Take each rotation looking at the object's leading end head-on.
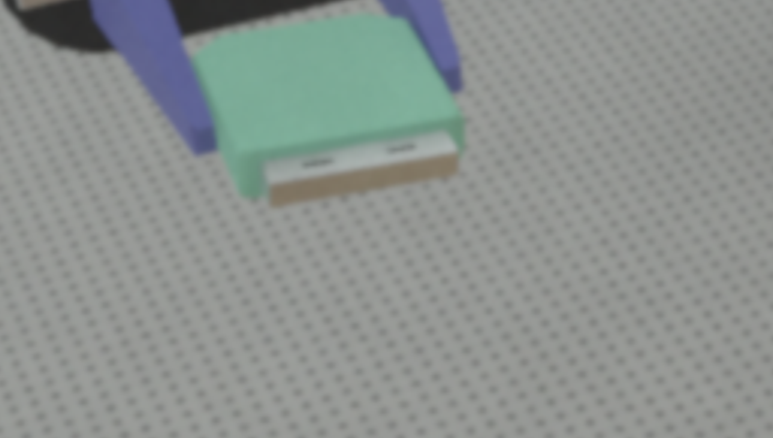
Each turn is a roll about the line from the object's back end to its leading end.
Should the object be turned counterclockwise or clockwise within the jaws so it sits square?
Counterclockwise
